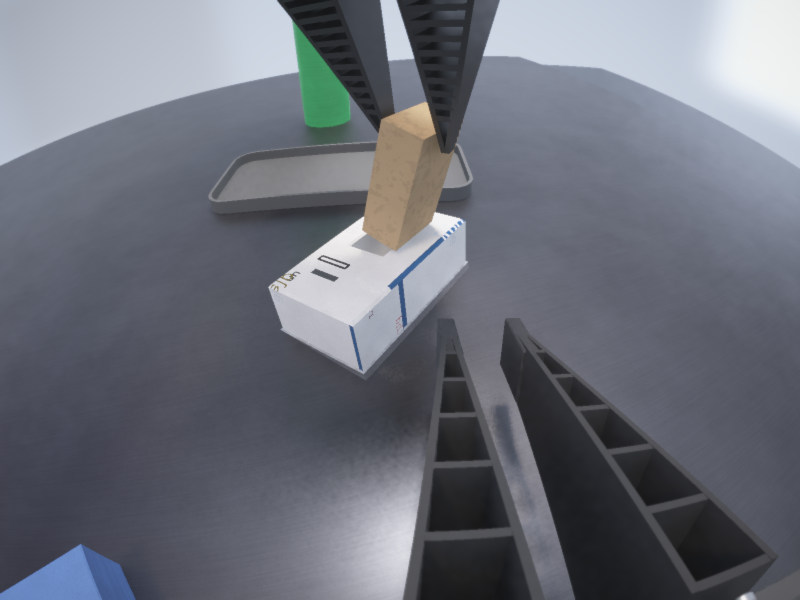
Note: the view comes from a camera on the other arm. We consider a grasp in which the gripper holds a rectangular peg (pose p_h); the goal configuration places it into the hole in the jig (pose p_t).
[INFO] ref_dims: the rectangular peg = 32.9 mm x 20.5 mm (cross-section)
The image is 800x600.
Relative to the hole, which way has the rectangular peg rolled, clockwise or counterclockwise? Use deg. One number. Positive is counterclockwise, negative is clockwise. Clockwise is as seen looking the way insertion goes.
0.0
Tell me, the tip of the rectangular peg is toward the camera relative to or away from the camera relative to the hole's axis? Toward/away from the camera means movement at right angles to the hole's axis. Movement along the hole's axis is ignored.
toward
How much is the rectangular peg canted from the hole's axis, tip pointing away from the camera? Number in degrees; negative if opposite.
11.1
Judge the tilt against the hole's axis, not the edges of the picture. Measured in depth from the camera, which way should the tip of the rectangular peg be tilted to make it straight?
Toward the camera
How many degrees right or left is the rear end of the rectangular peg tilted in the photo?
14.9° right.
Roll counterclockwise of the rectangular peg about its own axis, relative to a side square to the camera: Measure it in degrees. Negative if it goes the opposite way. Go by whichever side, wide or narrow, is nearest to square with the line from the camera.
-27.0
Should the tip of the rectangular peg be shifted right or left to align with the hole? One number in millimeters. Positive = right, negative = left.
-6.6
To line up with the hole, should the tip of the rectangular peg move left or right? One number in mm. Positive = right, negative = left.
-6.6
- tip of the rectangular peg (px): (398, 225)
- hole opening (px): (385, 233)
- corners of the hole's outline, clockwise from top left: (349, 244), (388, 215), (420, 223), (382, 255)
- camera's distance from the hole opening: 21.7 cm
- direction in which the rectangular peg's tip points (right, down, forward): [-0.19, 0.64, 0.75]
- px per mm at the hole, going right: 2.0
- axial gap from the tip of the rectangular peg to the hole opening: 5.2 mm
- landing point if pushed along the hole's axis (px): (399, 234)
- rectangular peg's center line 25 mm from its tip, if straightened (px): (393, 180)
